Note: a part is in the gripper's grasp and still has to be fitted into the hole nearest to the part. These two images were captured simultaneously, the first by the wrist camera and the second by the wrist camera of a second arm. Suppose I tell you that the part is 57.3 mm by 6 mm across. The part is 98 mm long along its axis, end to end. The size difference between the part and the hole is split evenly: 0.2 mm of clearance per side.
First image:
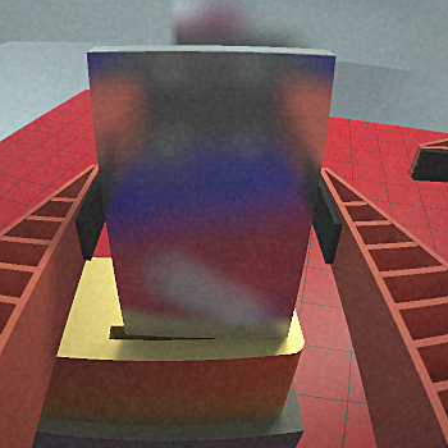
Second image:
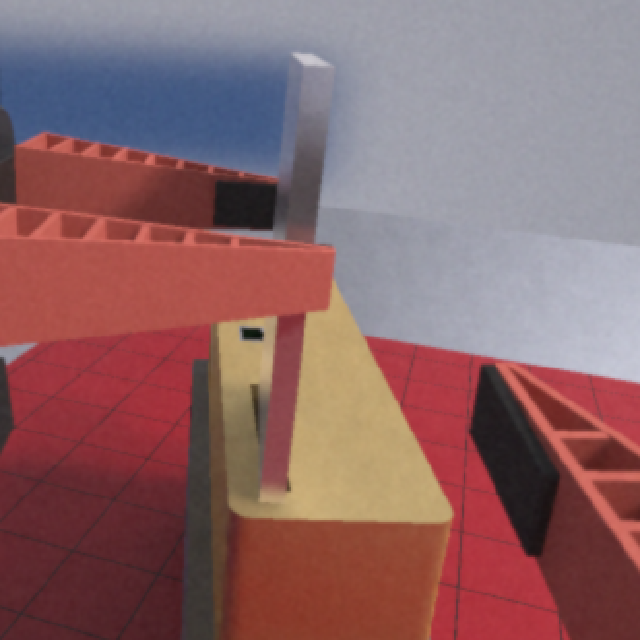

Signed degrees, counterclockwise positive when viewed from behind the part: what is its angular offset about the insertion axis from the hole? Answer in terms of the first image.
-4
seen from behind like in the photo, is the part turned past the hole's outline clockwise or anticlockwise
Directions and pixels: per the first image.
clockwise
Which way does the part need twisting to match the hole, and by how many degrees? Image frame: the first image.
Counterclockwise, 4°
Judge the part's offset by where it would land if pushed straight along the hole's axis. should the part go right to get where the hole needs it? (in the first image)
no
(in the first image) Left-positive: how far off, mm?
-5.8 mm
